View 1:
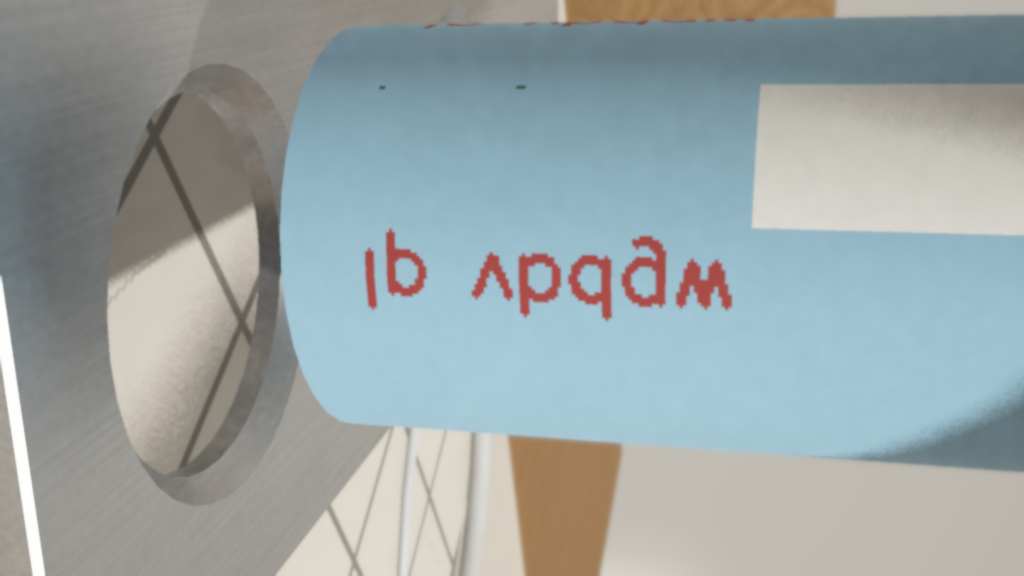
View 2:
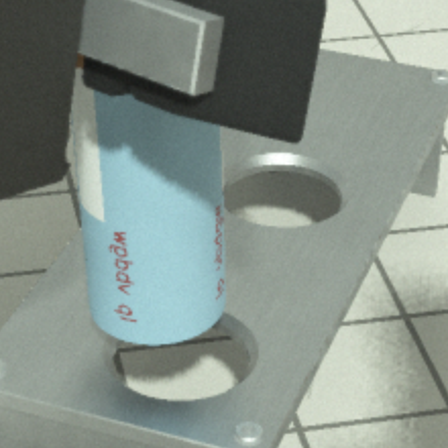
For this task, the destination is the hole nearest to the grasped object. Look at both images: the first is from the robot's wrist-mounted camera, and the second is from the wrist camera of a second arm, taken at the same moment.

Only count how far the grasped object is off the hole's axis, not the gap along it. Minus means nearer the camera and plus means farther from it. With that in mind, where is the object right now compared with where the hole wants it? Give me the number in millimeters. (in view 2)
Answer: +2 mm
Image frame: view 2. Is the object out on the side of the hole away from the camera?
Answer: Yes
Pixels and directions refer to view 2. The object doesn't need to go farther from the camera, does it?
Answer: No, it doesn't.
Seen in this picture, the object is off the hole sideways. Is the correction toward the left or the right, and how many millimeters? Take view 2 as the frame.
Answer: Toward the right, 5 mm
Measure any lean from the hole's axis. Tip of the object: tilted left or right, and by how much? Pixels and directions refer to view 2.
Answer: Right by 2°
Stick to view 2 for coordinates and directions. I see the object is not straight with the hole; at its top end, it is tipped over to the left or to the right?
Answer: It is tipped to the left.
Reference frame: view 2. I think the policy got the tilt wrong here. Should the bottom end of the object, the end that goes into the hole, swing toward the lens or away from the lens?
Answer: toward
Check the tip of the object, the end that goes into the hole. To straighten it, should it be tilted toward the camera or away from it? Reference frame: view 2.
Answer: Toward the camera
